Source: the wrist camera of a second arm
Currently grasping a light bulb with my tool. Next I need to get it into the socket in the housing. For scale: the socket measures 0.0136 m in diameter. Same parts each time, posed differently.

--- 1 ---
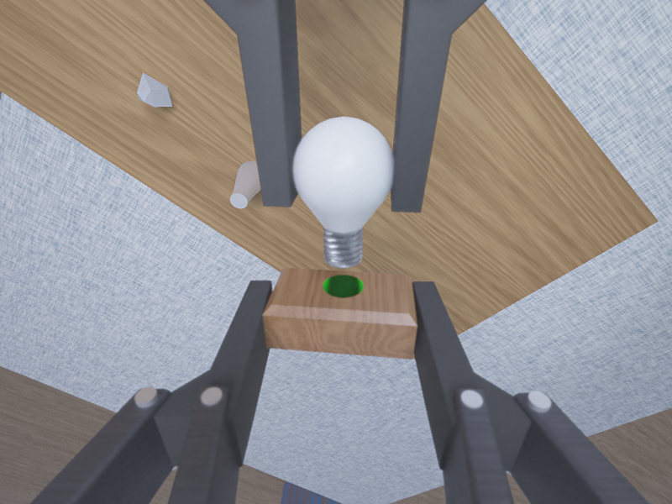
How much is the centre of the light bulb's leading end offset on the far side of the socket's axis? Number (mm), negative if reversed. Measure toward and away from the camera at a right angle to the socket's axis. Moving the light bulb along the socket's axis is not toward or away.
-4.0

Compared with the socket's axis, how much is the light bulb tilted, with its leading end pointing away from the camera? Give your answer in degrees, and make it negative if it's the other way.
0

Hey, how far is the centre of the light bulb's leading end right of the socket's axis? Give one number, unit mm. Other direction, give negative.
-0.2

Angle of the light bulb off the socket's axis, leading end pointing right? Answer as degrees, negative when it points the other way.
0

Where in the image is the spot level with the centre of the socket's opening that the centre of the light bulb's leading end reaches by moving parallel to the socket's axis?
(342, 292)

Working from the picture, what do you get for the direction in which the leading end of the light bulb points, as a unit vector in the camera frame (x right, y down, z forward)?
[0.00, 0.86, 0.50]

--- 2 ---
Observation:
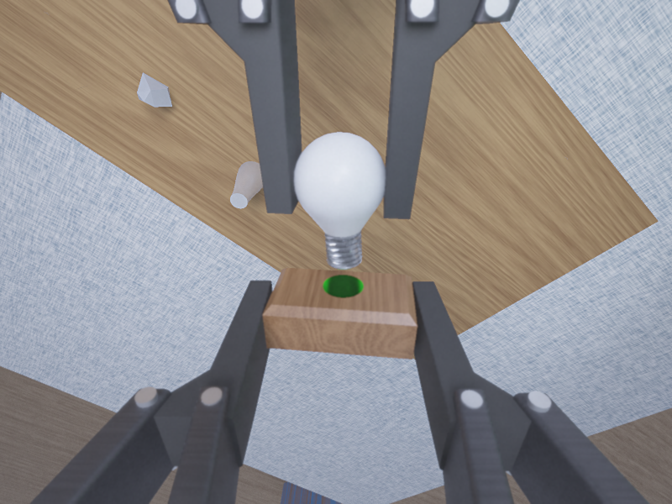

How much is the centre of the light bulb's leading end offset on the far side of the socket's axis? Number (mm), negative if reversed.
4.0

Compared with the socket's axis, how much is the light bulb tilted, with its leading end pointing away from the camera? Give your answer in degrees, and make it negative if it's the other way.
0

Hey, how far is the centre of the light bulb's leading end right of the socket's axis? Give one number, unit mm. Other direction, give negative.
0.3

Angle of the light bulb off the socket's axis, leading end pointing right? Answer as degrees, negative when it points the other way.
3

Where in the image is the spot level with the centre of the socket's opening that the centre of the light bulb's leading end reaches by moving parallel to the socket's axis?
(344, 278)

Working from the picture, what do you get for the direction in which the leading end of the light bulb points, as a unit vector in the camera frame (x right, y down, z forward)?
[0.06, 0.86, 0.50]

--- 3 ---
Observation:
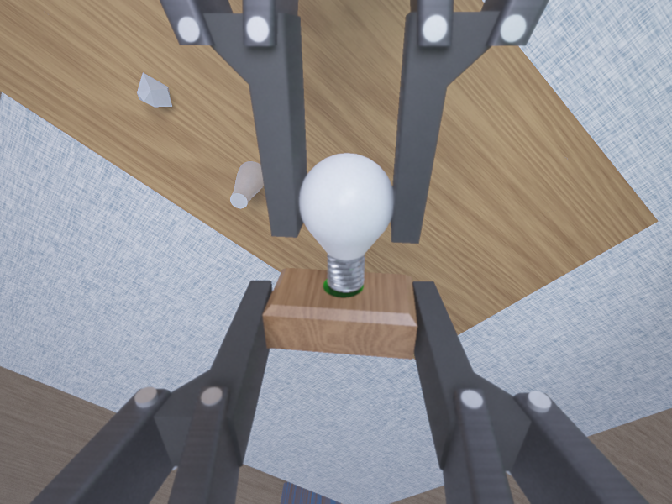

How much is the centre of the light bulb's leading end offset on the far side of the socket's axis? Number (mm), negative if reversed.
-2.1

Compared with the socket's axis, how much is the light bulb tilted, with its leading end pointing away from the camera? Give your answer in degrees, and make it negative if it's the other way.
0

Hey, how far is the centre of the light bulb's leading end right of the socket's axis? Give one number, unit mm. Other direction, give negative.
0.8

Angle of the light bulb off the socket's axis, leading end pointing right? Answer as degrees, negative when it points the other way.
0

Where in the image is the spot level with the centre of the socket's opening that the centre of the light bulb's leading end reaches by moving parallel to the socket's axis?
(345, 289)

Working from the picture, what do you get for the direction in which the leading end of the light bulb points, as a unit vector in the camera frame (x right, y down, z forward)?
[0.00, 0.87, 0.50]

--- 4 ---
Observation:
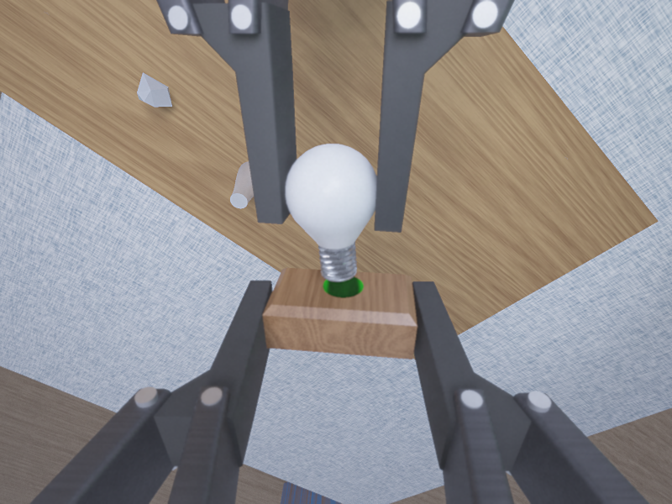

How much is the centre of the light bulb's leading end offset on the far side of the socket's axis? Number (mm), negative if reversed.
0.6

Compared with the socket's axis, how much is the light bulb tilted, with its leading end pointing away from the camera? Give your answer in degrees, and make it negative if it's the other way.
-1

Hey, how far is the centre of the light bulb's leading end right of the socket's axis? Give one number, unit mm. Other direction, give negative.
-1.4

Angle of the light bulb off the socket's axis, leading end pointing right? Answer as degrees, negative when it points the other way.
4

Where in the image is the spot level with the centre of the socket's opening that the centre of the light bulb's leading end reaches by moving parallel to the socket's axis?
(339, 284)

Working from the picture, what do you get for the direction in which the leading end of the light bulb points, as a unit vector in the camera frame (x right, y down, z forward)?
[0.08, 0.87, 0.48]

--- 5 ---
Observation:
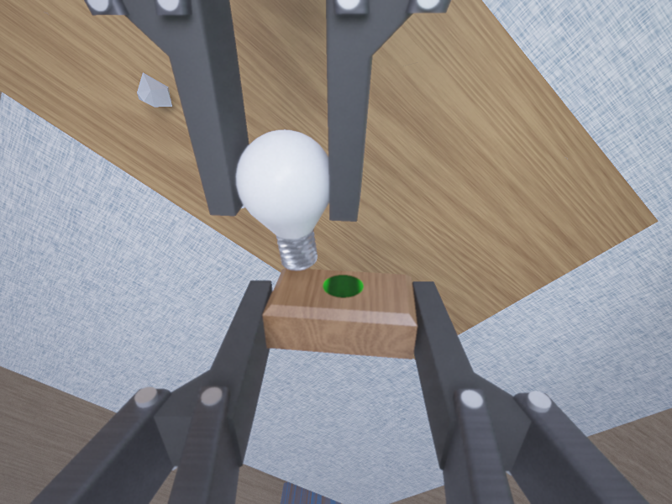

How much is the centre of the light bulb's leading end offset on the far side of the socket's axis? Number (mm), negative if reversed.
1.9

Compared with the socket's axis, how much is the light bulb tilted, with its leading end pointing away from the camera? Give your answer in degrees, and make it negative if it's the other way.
5

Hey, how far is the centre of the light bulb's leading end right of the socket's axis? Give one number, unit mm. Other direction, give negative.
-14.0

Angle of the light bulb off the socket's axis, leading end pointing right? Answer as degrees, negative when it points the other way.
5

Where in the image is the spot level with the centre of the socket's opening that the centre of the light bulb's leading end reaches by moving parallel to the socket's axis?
(301, 283)

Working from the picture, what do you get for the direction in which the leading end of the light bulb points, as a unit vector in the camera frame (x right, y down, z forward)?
[0.08, 0.82, 0.57]
